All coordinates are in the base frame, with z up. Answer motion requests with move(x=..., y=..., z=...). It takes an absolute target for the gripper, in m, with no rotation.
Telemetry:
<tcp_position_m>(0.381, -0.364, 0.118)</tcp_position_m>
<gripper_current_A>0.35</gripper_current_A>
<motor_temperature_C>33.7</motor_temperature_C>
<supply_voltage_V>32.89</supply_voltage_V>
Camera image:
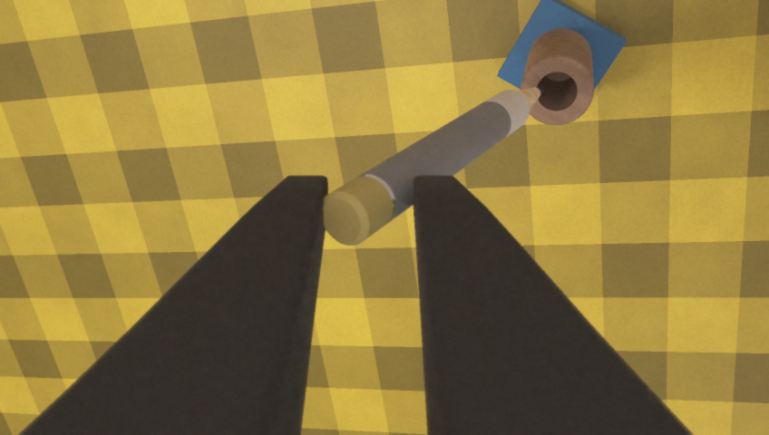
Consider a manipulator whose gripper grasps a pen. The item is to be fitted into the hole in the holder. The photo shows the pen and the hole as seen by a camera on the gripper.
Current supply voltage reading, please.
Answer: 32.89 V
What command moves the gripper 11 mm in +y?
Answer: move(x=0.381, y=-0.353, z=0.118)
